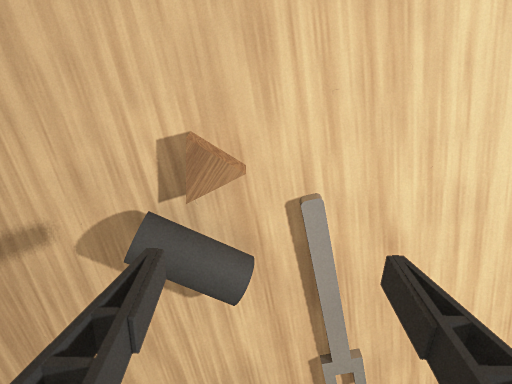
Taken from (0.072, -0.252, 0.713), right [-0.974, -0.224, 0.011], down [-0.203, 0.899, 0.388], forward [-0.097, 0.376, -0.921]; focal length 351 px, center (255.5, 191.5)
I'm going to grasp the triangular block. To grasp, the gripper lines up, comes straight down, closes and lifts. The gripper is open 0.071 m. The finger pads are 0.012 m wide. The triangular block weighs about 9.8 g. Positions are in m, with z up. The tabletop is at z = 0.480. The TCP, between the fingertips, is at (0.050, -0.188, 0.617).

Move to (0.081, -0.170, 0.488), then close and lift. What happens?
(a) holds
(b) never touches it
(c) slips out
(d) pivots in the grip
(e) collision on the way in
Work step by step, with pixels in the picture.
Open fingertips: (160, 166) and (265, 170)
Their height above the table: 0.008 m
Way in: clear.
The fingers overlap it by 0.011 m from their tips.
Width at the pads: 0.038 m
Once gripped, the pads press on it head-on.
Weight: about 9.8 g
Center of mass: (207, 168), 0.007 m horizontally from the middle of where it's gripped
The pads can hold that.
Answer: a

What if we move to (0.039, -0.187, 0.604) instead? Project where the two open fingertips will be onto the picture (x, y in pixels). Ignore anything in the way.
(205, 250) and (397, 256)

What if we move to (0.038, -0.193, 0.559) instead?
(220, 189) and (367, 194)

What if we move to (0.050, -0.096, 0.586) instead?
(156, 377) and (296, 380)

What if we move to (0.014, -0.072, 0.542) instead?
(223, 353) and (331, 355)

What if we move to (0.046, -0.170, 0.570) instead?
(191, 239) and (342, 243)

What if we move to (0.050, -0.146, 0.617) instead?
(151, 357) and (342, 361)

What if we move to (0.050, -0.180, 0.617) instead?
(162, 283) and (374, 288)

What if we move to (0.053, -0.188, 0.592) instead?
(172, 224) and (353, 230)
